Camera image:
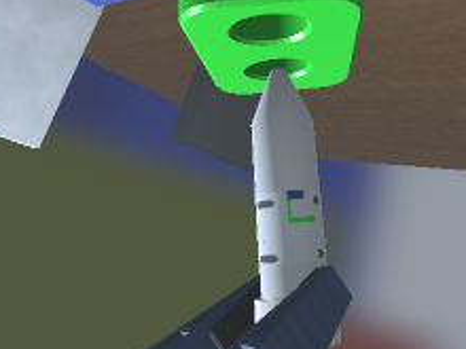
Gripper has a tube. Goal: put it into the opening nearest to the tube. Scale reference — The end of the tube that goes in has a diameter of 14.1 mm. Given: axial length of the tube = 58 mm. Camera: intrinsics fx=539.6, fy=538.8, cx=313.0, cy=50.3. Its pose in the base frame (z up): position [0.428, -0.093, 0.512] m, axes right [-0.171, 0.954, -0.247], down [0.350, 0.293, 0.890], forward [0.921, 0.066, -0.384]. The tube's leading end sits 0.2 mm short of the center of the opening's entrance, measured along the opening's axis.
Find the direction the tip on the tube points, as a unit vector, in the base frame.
[0.00, -0.34, -0.94]
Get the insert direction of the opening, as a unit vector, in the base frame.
[0.00, -0.35, -0.94]
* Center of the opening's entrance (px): (278, 70)
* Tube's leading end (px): (278, 70)
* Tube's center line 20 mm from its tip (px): (284, 155)
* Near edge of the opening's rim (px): (277, 60)
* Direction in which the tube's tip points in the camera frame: [-0.10, -0.94, 0.34]
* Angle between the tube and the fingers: 57°
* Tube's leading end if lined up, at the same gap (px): (278, 70)
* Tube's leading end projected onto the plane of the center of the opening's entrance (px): (278, 70)
